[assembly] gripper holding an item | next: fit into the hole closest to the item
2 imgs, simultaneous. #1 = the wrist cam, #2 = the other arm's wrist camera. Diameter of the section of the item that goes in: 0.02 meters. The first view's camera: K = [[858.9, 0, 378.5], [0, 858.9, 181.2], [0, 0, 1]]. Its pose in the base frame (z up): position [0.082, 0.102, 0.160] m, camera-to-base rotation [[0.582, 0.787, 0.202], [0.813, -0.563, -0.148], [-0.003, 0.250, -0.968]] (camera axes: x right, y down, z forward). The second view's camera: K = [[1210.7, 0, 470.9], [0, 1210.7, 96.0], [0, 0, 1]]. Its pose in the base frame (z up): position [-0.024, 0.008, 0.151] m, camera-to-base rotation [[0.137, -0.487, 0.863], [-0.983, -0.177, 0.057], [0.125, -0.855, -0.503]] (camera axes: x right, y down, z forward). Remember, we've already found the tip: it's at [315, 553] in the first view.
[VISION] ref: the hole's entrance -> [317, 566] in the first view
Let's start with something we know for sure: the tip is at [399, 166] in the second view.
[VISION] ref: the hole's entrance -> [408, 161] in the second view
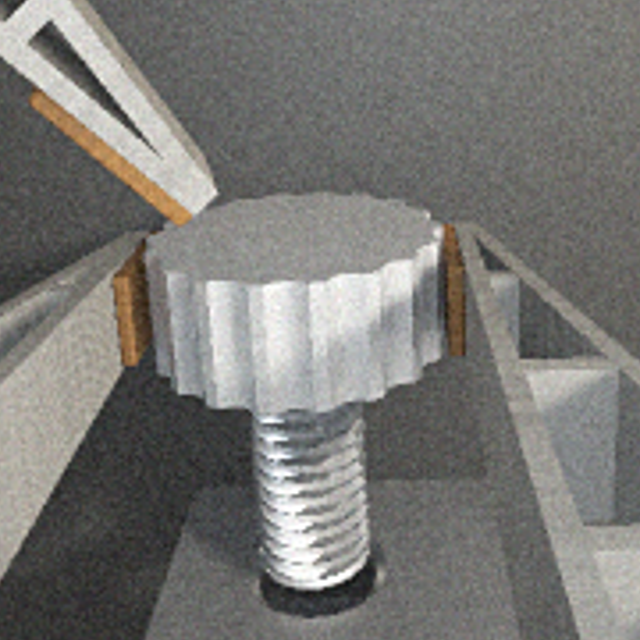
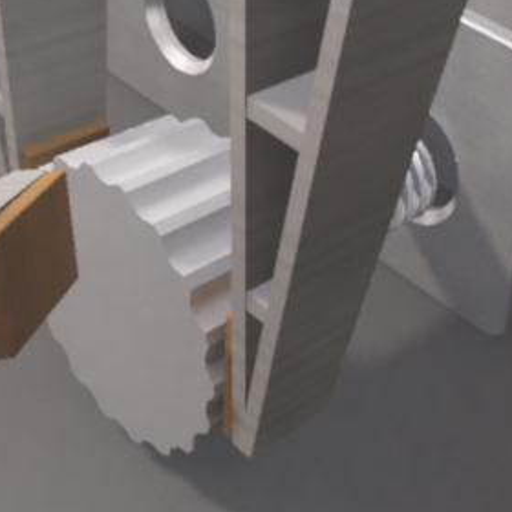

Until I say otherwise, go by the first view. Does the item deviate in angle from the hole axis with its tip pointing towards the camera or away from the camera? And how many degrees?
0.1° away

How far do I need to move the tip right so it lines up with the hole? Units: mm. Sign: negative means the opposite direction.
0.3

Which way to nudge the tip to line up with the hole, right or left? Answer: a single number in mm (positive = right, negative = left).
0.3

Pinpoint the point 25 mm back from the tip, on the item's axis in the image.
[307, 429]

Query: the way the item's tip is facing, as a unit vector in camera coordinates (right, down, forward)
[0.03, 0.97, 0.25]

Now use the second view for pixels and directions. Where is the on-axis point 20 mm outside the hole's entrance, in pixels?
[328, 200]

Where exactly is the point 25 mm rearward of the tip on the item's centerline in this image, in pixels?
[296, 217]

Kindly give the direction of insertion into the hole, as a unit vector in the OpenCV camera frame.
[0.66, -0.31, 0.69]

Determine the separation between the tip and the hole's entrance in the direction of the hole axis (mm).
2.8

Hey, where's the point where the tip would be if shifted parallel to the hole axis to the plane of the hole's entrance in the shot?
[409, 161]

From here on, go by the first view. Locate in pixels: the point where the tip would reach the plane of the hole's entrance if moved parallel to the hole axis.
[315, 566]
